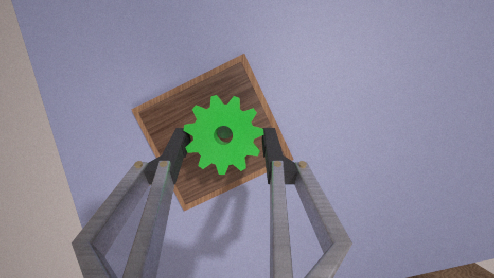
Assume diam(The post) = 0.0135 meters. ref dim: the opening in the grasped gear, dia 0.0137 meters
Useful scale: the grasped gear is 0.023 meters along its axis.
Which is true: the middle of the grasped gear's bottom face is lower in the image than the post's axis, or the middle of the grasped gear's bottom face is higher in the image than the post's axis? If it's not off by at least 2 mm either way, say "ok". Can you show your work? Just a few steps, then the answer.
Leading end at (226, 133), post at (225, 130)
Gap along the axis ≈ 1.6 mm
Pushed straight on, it lands at (226, 133)
Its miss has a component of 3.1 px down in the image
Scale that way ≈ 1.21 px/mm
Offset = 3.1 / 1.21 = 2.6 mm
Answer: Lower
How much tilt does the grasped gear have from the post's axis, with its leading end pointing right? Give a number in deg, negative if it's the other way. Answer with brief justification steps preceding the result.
Leading end at (226, 133)
20 mm back along its center line: (223, 135)
If it were straight, that would be at (223, 135)
The difference has a component of 0.1 px right
At about 1.38 px/mm, that's 0.1 / 1.38 = 0.1 mm
Its back end leans asin(0.1 / 20) = 0° that way
Answer: 0
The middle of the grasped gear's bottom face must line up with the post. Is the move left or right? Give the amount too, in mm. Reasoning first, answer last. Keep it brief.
Leading end at (226, 133), post at (225, 130)
Gap along the axis ≈ 1.6 mm
Pushed straight on, it lands at (226, 133)
Its miss has a component of 1.1 px right
Scale that way ≈ 1.21 px/mm
Offset = 1.1 / 1.21 = 0.9 mm
Answer: Left, 0.9 mm
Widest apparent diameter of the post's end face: 16 px
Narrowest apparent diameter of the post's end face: 16 px
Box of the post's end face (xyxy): [216, 122, 233, 138]
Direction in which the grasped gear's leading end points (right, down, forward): [0.00, -0.09, 1.00]
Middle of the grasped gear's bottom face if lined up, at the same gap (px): (224, 130)
